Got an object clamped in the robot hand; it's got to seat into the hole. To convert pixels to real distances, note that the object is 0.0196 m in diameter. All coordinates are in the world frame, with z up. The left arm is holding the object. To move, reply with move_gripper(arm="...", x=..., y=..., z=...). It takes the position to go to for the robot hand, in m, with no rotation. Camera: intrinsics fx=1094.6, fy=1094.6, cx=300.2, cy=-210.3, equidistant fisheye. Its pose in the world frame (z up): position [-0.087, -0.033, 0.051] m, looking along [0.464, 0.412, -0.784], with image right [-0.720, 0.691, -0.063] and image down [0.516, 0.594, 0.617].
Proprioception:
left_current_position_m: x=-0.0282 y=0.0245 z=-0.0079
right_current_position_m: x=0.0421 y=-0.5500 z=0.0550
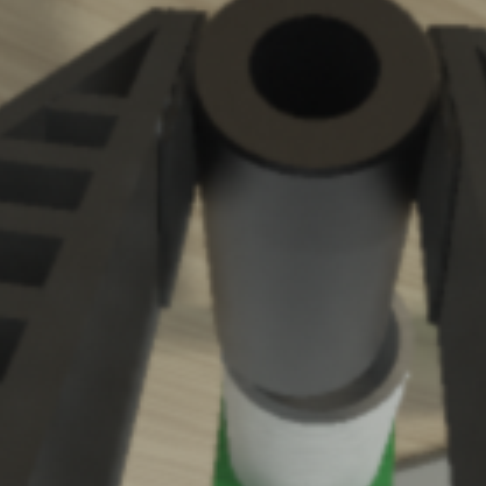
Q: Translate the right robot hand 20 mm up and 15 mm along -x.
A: move_gripper(arm="right", x=0.0271, y=-0.5500, z=0.0750)

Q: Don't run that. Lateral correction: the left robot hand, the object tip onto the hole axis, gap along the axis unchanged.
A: move_gripper(arm="left", x=-0.0298, y=0.0261, z=-0.0090)
